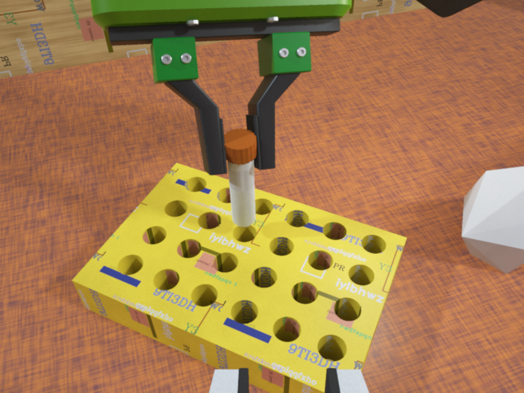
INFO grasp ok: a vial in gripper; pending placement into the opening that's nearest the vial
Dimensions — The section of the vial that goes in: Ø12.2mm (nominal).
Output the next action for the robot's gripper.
It's lined up and straight, so guide it straight in.

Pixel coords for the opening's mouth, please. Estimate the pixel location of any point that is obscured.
[244, 233]

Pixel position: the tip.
[243, 219]

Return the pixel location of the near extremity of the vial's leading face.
[244, 227]

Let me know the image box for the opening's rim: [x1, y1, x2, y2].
[232, 224, 256, 242]

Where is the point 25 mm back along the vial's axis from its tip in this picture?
[242, 184]

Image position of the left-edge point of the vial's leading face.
[233, 219]

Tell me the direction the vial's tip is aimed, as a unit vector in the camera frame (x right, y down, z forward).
[0.01, 0.70, 0.71]

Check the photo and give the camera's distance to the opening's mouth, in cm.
26.8 cm

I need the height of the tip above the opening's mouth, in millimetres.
11.1

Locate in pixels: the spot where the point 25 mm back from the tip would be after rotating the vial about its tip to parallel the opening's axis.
[242, 184]

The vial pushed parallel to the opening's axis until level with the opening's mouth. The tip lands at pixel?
[244, 233]

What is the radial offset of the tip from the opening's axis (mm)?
0.0
